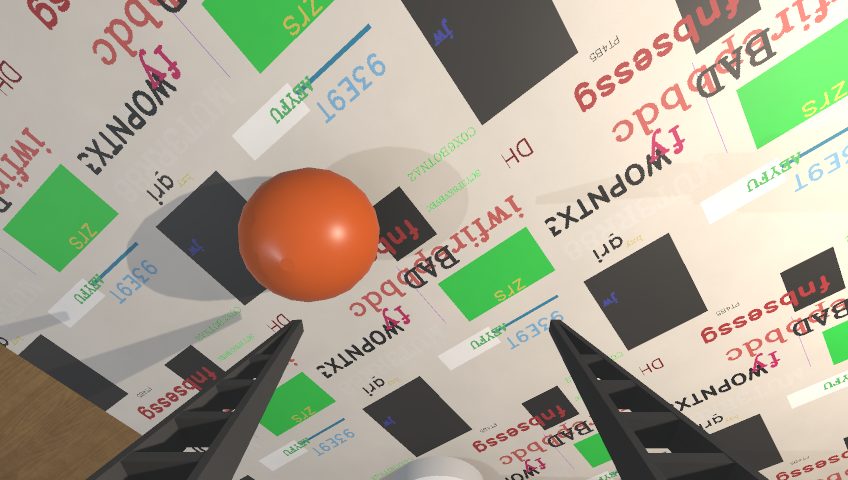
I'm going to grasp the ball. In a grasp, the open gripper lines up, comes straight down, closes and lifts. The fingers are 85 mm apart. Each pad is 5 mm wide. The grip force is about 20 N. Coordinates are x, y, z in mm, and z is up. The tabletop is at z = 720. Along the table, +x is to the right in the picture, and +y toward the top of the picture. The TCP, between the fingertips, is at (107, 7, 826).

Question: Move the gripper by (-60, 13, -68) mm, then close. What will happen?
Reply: It's held firmly, and lifts cleanly.
